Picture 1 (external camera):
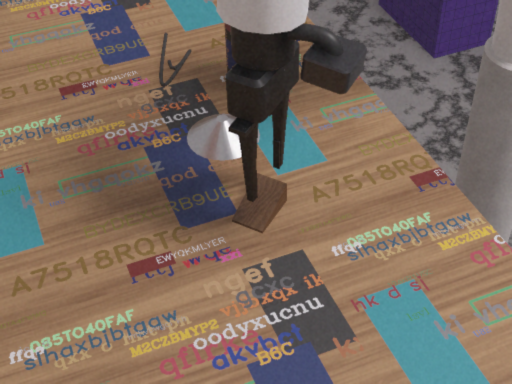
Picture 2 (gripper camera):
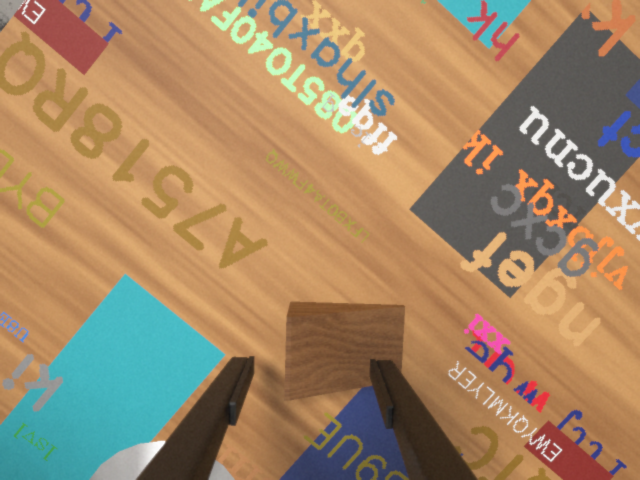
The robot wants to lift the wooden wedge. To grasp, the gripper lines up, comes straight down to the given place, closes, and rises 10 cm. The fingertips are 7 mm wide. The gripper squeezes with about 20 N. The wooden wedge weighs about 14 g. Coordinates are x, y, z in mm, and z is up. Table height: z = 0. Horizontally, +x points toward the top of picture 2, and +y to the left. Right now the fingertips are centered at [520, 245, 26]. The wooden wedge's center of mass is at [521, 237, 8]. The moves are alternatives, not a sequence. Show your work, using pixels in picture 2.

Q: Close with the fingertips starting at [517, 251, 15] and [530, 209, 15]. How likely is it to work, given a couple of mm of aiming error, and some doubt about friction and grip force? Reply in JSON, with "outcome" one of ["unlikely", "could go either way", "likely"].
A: Open fingertips: [298, 363] and [400, 331]
Their height above the table: 15 mm
Way in: a finger hits the wooden wedge at [290, 366].
Answer: {"outcome": "unlikely"}

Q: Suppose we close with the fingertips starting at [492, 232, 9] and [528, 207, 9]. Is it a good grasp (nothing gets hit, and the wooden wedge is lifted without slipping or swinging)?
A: Open fingertips: [342, 413] and [402, 332]
Their height above the table: 9 mm
Way in: clear.
The fingers overlap it by 3 mm from their tips.
They meet a corner or a slope.
That's too steep for friction to hold.
Answer: No.

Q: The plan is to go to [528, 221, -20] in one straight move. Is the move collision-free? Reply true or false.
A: Path of the gripper's tip: [312, 365] to [362, 311]
Height above the table: 26 mm to -20 mm
After 23 mm, a finger hits the wooden wedge at [389, 332].
Answer: false

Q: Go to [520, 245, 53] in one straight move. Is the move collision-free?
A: Path of the gripper's tip: [312, 365] to [311, 402]
Height above the table: 26 mm to 53 mm
Nothing is in the way.
Answer: Yes
